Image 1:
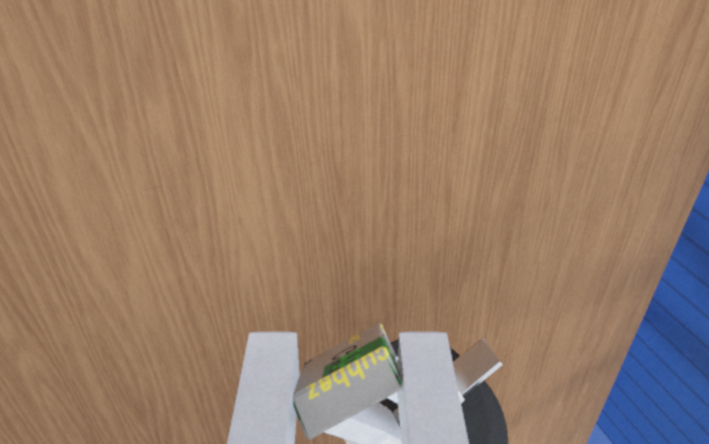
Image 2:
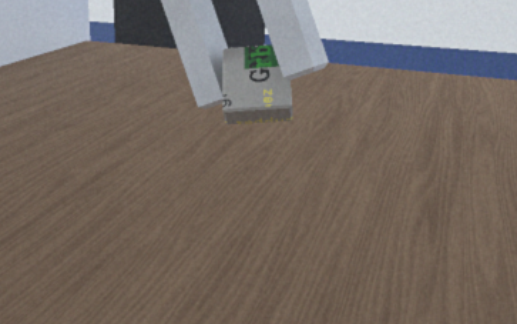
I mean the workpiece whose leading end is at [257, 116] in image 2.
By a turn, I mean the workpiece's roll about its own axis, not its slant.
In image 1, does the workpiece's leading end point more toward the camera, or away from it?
Away
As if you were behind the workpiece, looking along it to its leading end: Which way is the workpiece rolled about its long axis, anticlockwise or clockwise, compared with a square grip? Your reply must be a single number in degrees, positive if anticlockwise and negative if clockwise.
26
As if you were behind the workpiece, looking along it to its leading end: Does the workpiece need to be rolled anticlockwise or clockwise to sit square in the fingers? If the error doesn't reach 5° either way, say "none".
Clockwise
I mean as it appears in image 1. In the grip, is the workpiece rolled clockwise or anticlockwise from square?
Anticlockwise
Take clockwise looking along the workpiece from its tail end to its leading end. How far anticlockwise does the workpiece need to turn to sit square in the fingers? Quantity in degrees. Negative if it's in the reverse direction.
-26
